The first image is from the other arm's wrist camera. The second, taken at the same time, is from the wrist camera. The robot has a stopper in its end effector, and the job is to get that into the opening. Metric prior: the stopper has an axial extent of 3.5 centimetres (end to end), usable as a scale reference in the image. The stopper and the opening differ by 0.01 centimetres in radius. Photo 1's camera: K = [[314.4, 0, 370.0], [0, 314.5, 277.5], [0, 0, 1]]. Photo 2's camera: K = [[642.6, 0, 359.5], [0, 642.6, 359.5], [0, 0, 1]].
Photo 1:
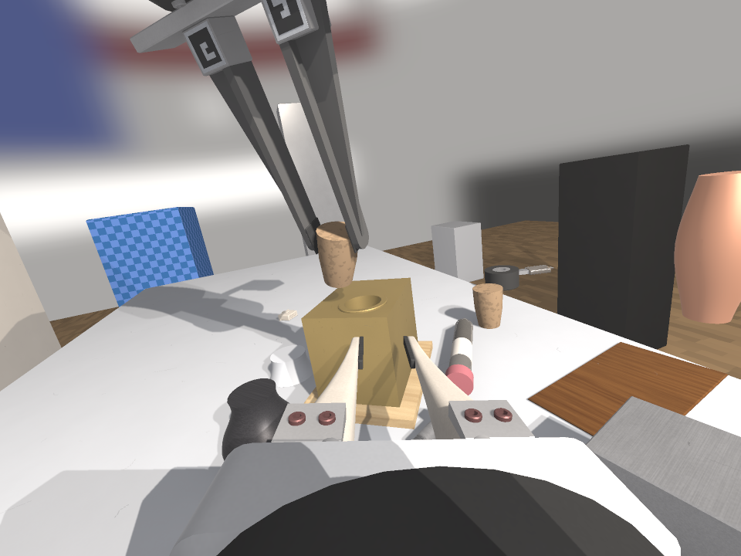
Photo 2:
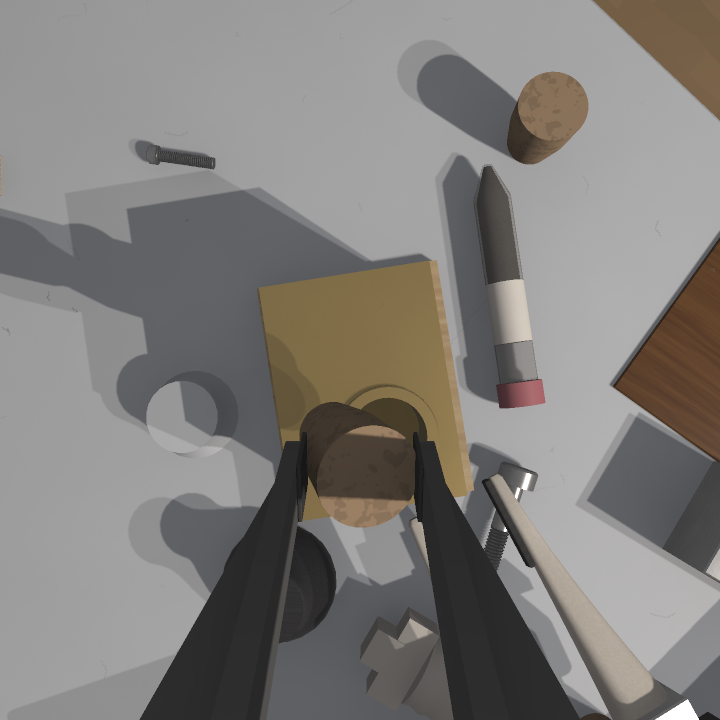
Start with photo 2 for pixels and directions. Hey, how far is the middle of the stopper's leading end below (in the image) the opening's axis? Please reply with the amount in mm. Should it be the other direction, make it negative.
-2.2
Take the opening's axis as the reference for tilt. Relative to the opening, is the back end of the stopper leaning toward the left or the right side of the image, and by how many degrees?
Toward the right side, 18.3 degrees
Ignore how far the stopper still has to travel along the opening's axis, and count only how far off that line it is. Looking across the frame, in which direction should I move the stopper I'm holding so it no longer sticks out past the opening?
To the right.
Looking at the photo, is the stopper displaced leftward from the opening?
Yes
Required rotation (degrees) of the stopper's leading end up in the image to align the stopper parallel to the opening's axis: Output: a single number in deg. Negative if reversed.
-12.6
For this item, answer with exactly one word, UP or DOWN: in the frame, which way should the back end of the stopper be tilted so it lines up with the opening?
UP
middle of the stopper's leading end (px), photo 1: [338, 279]
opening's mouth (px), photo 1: [362, 301]
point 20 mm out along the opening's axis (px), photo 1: [357, 271]
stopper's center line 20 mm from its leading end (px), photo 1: [338, 253]
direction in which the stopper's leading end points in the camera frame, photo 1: [-0.05, 0.82, 0.57]
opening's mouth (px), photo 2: [388, 436]
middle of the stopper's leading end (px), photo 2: [330, 433]
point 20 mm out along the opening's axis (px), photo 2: [390, 442]
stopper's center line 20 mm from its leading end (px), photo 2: [350, 456]
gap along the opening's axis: 14.3 mm
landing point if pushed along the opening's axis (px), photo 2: [333, 429]
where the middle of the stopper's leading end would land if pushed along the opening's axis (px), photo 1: [342, 299]
